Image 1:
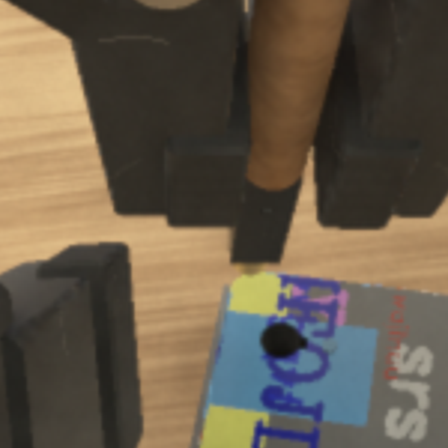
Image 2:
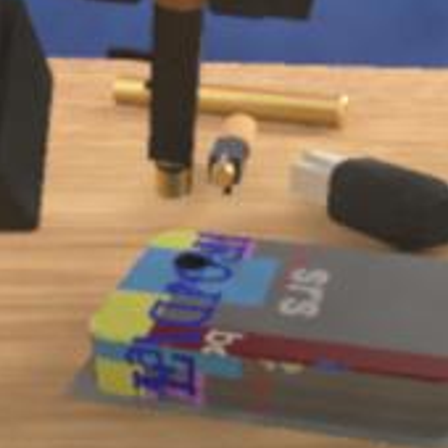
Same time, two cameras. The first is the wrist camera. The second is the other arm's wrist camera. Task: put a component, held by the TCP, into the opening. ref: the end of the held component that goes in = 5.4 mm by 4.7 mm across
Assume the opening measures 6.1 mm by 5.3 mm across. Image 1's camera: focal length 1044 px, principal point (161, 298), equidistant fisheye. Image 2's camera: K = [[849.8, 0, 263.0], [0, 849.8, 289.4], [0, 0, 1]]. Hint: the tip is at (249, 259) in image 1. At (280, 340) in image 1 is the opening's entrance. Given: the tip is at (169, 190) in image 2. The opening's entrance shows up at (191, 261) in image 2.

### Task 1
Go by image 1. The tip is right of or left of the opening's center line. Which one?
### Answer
left

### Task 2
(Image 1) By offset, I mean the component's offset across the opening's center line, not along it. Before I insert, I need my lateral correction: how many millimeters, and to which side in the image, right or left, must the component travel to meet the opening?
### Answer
4 mm, right

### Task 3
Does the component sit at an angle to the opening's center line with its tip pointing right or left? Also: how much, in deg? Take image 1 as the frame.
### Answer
6 deg left

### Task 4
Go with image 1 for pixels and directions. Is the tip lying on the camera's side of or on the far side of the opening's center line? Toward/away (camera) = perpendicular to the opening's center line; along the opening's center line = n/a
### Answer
far side

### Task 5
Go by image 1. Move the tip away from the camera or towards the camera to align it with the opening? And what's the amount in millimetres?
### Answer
7 mm towards

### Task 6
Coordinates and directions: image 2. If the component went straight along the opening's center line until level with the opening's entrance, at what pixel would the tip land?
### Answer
(171, 238)

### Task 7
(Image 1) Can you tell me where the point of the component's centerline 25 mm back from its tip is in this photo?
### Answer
(268, 164)

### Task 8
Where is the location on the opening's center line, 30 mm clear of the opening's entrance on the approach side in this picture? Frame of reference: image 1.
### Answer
(281, 192)

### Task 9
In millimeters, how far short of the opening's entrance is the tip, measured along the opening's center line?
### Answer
8 mm

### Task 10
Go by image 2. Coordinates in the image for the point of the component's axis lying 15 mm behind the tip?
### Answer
(175, 95)

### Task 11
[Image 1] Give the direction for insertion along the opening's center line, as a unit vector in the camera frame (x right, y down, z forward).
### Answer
[0.09, 0.53, 0.84]

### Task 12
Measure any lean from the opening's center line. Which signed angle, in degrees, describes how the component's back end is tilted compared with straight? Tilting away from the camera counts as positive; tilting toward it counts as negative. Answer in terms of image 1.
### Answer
-12°

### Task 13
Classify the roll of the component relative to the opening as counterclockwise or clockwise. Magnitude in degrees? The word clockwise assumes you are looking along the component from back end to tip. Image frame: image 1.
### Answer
11 deg counterclockwise

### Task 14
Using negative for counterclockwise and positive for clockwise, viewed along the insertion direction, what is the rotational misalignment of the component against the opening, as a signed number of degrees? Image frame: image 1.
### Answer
-11°

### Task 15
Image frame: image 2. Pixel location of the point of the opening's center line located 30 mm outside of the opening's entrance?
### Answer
(187, 42)

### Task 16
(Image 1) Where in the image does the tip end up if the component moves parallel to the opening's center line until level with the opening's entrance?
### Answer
(250, 292)

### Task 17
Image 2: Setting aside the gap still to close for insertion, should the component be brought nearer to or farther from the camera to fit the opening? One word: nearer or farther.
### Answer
nearer

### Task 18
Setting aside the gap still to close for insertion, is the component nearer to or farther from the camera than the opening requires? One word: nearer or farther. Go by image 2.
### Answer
farther
